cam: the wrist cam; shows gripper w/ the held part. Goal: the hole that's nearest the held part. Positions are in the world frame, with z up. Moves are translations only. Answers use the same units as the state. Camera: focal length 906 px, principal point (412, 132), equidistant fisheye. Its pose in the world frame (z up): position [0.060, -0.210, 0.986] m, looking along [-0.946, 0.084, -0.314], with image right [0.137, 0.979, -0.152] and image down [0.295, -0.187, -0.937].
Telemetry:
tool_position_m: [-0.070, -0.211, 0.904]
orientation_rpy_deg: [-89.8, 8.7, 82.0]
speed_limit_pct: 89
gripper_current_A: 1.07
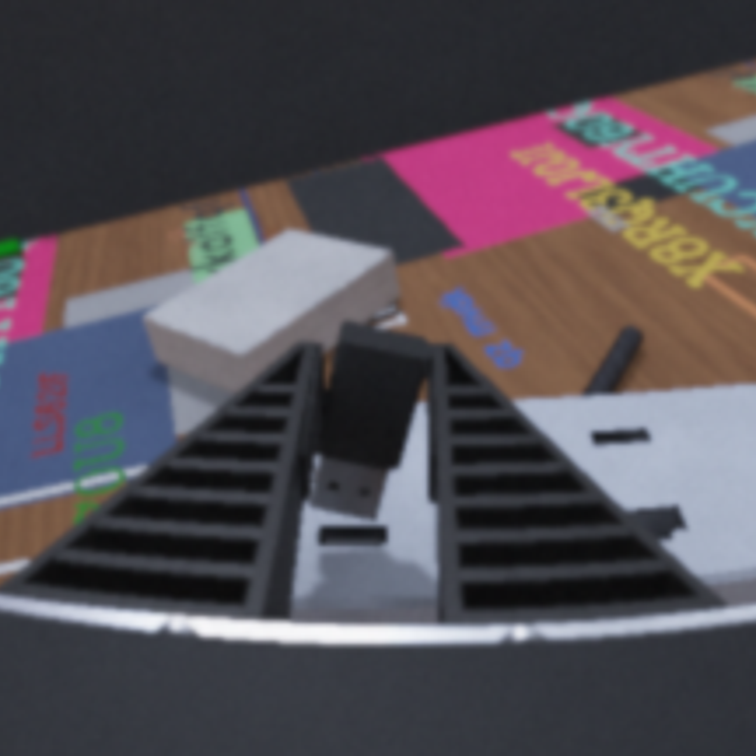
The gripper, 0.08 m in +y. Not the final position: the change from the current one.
[0.000, 0.080, 0.000]
